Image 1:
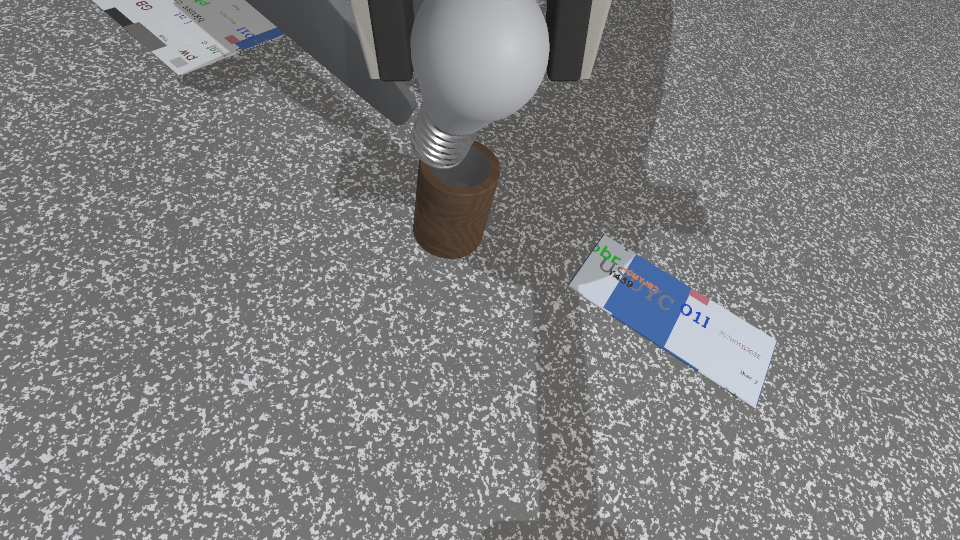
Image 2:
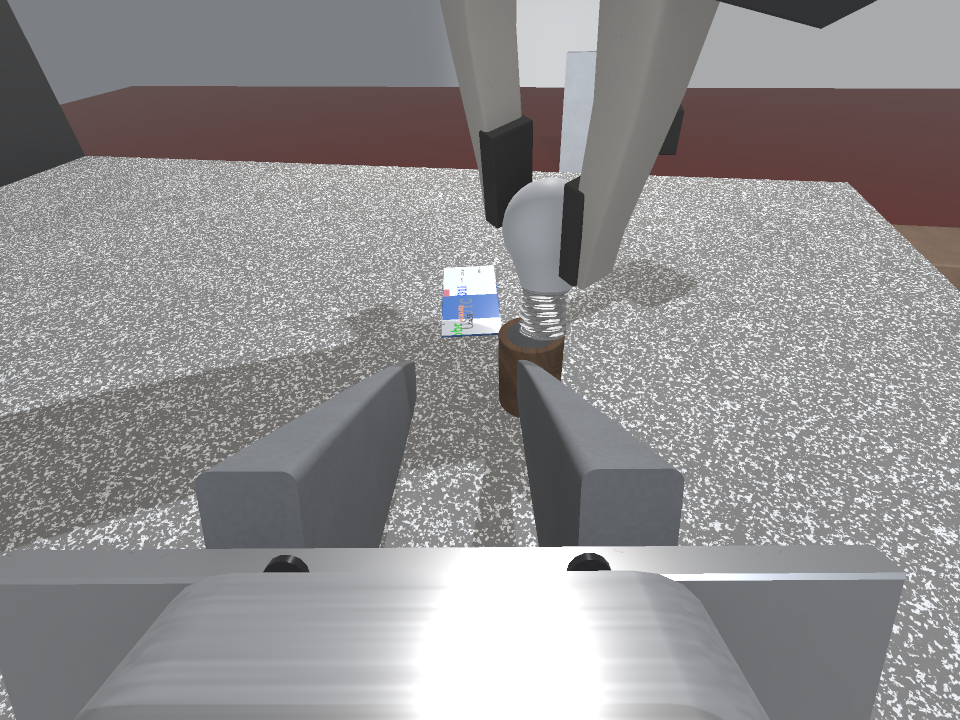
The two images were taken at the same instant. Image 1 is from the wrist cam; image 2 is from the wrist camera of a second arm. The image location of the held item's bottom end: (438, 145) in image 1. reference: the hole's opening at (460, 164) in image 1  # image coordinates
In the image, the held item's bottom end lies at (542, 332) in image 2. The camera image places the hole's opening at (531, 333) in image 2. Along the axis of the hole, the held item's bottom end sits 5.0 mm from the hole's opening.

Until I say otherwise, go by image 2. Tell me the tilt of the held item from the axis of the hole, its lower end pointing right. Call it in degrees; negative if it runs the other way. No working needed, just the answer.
-1
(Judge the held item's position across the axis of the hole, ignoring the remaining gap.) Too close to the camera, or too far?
Too close.
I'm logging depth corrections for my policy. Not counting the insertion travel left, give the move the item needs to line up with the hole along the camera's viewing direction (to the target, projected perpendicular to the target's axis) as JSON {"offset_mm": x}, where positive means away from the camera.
{"offset_mm": 6}
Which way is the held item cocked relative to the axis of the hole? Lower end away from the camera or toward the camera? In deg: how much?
toward, 14 deg
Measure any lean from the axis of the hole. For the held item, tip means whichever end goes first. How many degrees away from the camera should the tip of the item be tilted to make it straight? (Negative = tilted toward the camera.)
14°
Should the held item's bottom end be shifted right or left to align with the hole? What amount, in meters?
left, 0.004 m
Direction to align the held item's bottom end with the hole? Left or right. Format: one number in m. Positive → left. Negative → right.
0.004
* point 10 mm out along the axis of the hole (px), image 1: (465, 138)
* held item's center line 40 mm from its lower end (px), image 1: (485, 37)
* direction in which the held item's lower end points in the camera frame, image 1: [-0.33, 0.36, 0.87]
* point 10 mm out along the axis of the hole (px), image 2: (532, 310)
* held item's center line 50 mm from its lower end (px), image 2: (552, 182)
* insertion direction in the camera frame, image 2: [0.03, 0.78, 0.62]
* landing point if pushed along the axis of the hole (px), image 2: (542, 344)
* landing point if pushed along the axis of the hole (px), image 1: (436, 158)
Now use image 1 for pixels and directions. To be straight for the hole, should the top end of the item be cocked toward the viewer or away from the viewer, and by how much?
Away from the viewer, 10°
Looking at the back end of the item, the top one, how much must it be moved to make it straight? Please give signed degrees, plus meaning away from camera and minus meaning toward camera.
+10°
